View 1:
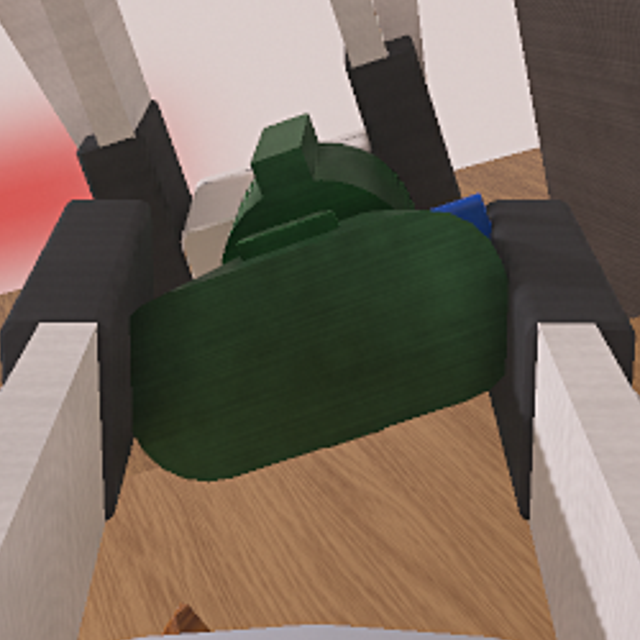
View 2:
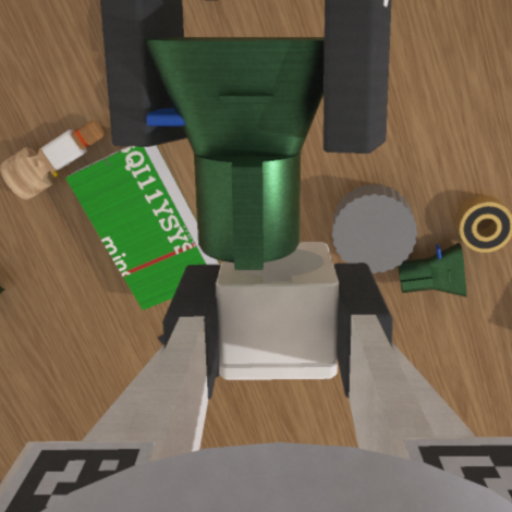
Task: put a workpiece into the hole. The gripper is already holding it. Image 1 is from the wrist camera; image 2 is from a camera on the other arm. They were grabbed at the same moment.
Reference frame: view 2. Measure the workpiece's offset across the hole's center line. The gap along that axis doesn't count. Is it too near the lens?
Yes
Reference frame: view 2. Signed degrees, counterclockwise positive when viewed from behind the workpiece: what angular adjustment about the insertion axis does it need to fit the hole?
-2
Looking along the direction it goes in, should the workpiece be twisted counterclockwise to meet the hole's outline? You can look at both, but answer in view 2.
No.
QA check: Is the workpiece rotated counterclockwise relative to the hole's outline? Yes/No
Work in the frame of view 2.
Yes
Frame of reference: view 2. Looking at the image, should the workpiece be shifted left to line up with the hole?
No
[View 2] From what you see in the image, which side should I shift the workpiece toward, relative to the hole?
The right
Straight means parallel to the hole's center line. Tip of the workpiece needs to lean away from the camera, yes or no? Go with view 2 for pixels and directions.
No
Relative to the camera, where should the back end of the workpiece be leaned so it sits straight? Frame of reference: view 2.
Away from the camera
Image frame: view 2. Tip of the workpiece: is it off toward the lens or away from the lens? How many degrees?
Away from the lens, 5°
